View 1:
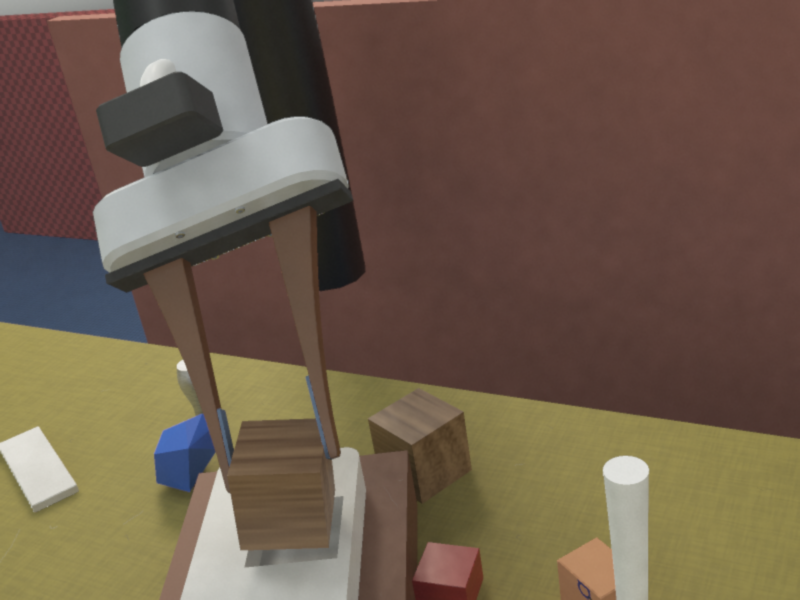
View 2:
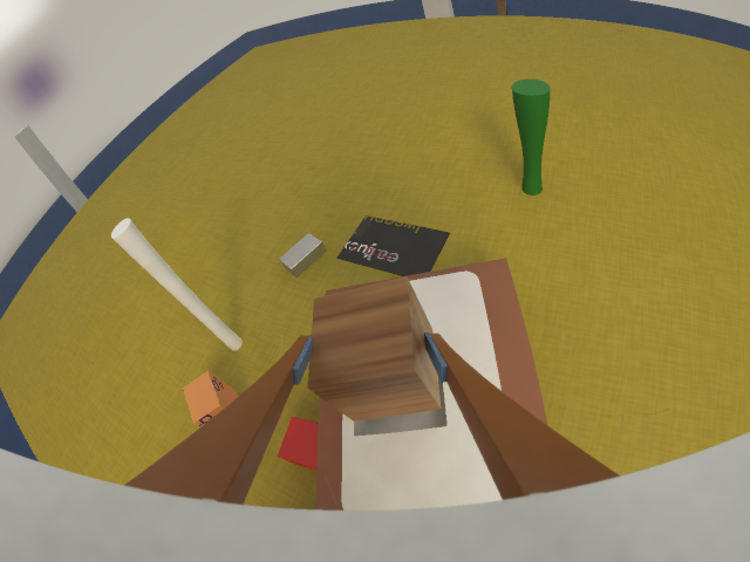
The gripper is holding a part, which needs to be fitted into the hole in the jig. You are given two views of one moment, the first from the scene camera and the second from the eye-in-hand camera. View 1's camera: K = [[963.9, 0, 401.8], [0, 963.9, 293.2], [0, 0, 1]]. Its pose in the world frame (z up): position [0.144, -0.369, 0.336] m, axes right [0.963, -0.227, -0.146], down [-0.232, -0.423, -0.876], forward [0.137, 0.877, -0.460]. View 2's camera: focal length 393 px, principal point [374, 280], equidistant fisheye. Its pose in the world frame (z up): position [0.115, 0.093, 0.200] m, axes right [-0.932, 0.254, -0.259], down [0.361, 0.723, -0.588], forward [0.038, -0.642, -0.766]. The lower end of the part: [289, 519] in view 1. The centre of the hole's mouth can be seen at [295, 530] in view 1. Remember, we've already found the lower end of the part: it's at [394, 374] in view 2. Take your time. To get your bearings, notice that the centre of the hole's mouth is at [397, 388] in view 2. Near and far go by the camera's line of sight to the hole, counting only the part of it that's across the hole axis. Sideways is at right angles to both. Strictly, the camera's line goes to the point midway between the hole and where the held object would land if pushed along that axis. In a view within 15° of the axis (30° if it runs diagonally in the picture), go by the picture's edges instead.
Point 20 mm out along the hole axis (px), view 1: [287, 499]
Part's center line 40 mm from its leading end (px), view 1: [280, 453]
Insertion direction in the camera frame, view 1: [0.15, 0.88, 0.46]
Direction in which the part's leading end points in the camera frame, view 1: [0.05, 0.88, 0.47]
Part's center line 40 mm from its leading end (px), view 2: [362, 335]
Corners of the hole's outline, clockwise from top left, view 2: [354, 354], [438, 342], [447, 426], [354, 436]
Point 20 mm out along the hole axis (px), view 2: [388, 373]
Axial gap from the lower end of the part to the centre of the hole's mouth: 10 mm
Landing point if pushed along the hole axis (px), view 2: [398, 382]
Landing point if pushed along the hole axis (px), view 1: [293, 535]

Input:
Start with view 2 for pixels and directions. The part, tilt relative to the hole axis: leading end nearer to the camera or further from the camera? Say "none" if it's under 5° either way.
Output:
none

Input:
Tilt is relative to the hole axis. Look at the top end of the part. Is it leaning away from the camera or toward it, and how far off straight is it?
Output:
Away from the camera, 3 degrees

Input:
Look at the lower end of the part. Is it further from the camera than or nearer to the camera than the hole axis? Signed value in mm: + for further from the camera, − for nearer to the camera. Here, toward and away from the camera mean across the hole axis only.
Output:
+3

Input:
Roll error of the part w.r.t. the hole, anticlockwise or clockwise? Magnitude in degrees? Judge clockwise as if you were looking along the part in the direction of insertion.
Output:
0°

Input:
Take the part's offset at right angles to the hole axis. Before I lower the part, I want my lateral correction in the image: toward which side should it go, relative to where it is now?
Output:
The left.

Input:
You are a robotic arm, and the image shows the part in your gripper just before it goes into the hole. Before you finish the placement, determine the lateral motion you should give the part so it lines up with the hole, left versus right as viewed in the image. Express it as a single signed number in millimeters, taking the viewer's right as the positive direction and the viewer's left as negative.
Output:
-2 mm

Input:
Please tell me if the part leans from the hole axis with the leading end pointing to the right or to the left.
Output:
Right

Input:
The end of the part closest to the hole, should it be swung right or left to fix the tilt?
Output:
It should be swung left.

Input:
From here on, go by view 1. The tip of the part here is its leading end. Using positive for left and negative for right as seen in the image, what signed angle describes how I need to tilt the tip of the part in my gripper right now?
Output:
-5°

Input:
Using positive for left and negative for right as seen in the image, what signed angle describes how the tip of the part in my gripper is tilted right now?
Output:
5°

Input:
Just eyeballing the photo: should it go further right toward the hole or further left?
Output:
It should go further right.

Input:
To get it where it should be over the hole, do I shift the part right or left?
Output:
right
